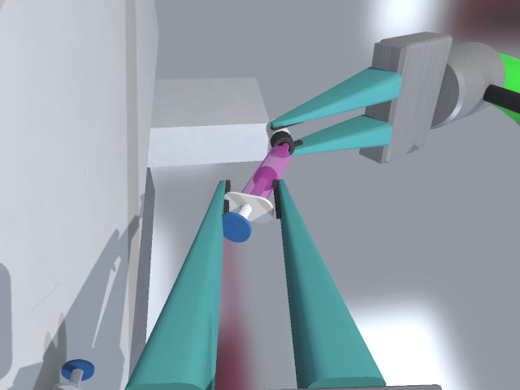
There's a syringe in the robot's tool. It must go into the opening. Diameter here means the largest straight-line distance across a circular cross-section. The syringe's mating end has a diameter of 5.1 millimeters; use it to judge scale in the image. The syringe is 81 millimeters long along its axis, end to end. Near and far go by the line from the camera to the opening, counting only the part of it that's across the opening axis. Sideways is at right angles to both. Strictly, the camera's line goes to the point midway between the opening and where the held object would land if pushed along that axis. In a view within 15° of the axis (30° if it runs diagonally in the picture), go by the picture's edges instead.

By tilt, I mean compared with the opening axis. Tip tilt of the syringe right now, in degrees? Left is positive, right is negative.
-24°

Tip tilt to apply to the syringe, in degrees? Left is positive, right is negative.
+24°

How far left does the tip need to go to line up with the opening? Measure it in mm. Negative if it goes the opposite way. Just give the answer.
1.7

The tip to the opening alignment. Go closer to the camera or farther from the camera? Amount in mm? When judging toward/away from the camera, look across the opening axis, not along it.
3.7 mm farther

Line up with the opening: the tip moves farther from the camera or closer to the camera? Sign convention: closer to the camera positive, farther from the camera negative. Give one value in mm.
-3.7

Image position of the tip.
[286, 146]

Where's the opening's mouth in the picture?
[283, 148]

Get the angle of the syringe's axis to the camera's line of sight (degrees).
30

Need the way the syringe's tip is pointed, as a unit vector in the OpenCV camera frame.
[0.33, -0.53, 0.78]

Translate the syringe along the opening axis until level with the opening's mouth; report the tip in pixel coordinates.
[284, 142]

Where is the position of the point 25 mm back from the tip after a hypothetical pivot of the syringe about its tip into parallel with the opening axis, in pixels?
[294, 165]

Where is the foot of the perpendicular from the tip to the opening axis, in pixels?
[285, 152]
